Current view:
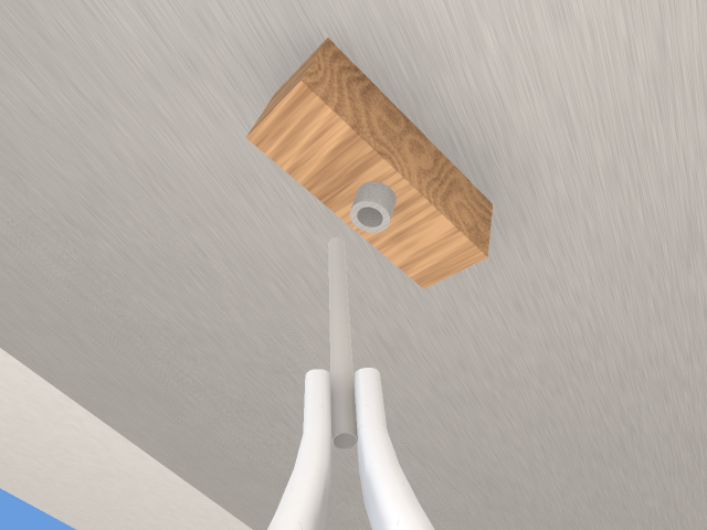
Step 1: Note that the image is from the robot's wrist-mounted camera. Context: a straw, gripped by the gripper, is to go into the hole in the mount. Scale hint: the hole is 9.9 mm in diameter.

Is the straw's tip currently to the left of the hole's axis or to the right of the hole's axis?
Left

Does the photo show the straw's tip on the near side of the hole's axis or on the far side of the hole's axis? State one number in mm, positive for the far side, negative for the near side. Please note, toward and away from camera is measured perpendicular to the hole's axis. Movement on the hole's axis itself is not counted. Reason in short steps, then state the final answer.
Tip at (336, 244), hole at (369, 217)
Gap along the axis ≈ 25.3 mm
Pushed straight in, it lands at (353, 196)
Its miss has a component of 14.1 px to the near side
Scale that way ≈ 2.02 px/mm
Offset = 14.1 / 2.02 = 7.0 mm
Answer: -7.0

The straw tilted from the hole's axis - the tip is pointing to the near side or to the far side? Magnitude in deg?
Far side, 18°

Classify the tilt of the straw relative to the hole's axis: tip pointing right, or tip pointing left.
Left

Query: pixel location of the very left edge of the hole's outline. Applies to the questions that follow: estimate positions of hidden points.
(357, 213)

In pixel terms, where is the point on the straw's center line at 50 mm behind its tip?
(340, 341)

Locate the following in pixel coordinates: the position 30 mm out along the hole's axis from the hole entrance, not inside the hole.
(351, 275)

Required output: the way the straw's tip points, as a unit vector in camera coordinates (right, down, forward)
[-0.05, -0.53, 0.85]

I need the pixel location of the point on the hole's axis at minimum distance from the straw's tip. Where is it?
(354, 265)
